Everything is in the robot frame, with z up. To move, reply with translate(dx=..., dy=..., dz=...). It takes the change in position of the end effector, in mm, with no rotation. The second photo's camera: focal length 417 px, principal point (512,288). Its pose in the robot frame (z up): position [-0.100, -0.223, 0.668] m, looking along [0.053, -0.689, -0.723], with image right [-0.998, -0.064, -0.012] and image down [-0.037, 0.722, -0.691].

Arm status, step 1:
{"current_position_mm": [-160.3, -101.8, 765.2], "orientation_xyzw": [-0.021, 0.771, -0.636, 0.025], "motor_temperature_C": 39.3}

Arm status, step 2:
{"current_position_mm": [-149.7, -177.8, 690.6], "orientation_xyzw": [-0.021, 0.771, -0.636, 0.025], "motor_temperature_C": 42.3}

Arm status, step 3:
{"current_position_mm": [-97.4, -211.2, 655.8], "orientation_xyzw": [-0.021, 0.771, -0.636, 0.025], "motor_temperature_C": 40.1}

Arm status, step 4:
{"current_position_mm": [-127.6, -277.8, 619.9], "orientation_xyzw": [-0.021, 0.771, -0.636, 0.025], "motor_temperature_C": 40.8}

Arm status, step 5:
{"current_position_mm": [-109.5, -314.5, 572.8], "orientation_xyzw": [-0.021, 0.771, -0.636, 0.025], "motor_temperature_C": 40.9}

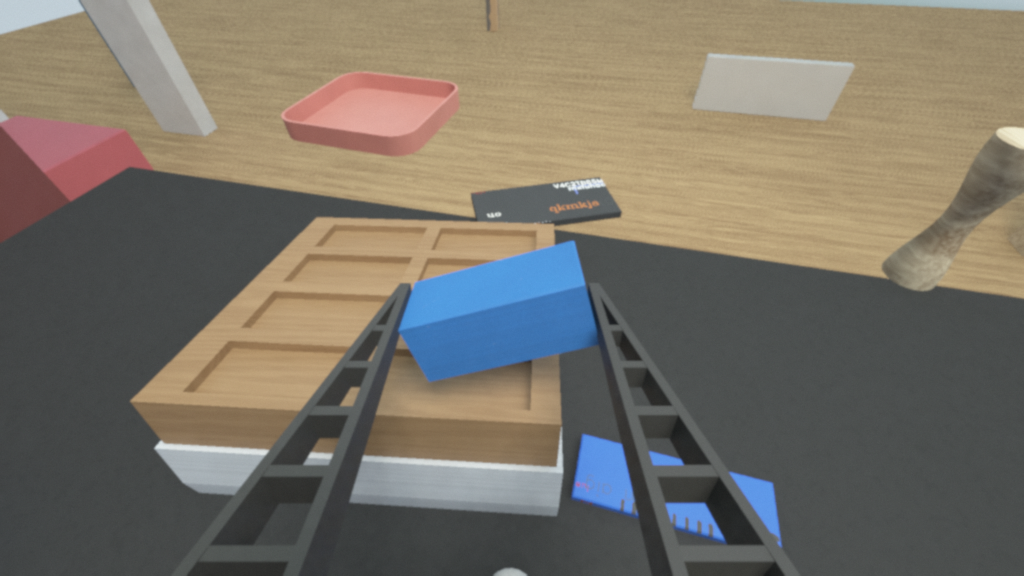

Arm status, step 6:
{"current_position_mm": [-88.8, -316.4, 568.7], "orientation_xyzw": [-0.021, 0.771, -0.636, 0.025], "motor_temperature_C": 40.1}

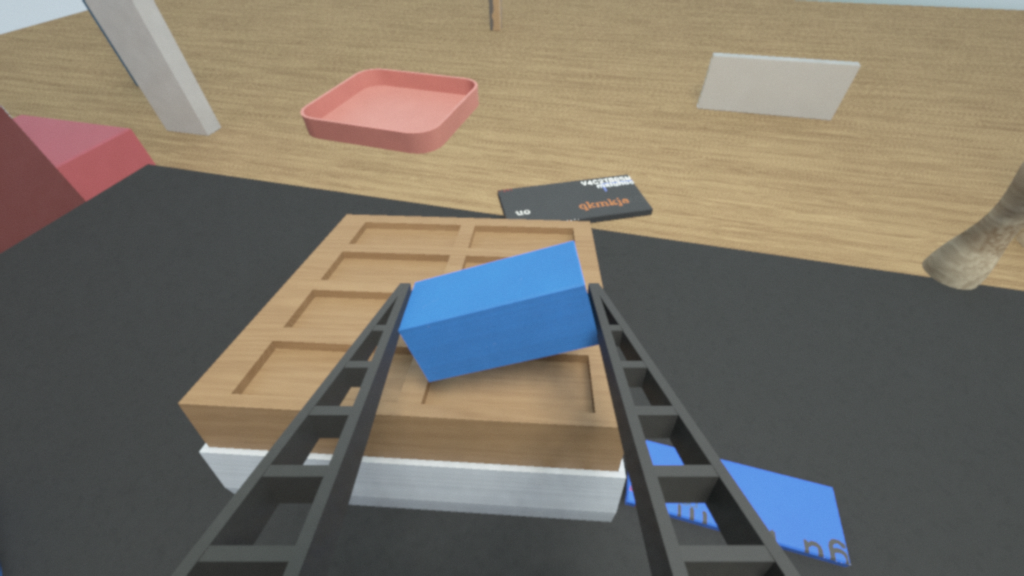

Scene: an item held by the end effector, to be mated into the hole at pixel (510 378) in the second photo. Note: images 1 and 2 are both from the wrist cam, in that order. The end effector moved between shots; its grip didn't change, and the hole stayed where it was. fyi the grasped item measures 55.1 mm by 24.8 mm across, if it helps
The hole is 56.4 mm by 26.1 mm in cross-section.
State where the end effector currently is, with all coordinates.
[-88.8, -316.4, 568.7]
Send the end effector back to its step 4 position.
translate(dx=-38.8, dy=38.6, dz=51.2)
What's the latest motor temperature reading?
40.1 C
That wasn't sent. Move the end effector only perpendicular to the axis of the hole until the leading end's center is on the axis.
translate(dx=0.5, dy=3.5, dz=0.7)
